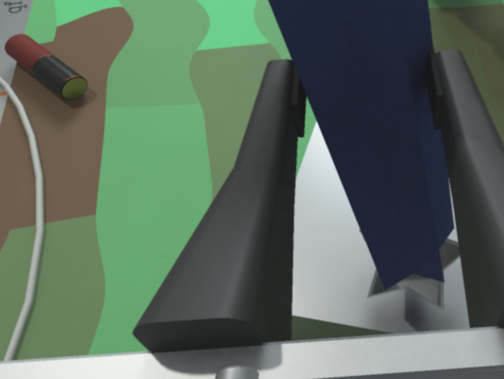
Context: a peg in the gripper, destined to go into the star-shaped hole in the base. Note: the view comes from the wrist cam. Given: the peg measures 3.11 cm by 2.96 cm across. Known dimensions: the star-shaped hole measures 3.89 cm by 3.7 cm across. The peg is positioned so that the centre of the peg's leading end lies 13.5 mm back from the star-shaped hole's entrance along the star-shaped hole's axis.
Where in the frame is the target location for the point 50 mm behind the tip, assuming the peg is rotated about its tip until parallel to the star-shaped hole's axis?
x=415, y=158

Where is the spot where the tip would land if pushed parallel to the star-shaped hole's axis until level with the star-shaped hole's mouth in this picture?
x=410, y=268

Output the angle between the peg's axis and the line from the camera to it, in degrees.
26.5 deg

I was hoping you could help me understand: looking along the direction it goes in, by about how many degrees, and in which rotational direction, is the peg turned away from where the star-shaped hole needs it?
13.7° counterclockwise

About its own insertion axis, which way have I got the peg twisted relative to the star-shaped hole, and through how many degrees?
Counterclockwise, through 13.7 degrees.

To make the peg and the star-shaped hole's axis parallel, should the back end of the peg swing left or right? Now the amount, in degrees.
Right, 7.9 deg

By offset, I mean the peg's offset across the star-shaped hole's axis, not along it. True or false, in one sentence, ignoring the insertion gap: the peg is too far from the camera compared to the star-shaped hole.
False, it is not too far from the camera.

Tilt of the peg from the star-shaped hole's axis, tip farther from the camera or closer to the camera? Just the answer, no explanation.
Farther

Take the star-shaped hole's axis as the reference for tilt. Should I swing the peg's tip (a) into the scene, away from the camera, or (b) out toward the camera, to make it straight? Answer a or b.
b

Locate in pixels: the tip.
x=411, y=249

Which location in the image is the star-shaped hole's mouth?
x=412, y=255
